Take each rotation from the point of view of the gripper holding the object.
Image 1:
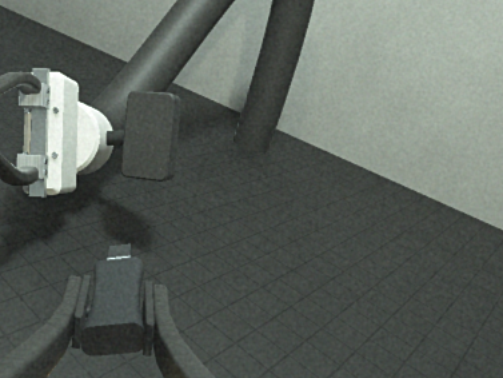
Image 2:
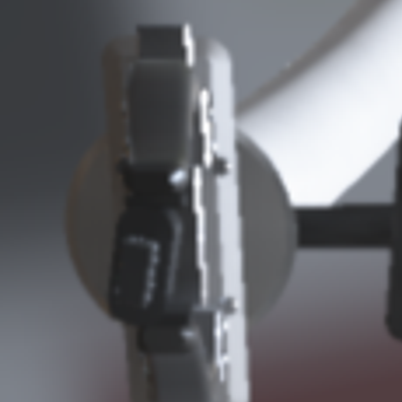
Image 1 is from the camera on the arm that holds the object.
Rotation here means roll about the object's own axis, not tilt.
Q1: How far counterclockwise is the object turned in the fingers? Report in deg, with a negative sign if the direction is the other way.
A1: +12

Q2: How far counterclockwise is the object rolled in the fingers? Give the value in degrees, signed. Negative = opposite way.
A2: +12

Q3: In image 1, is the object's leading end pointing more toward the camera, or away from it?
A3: away
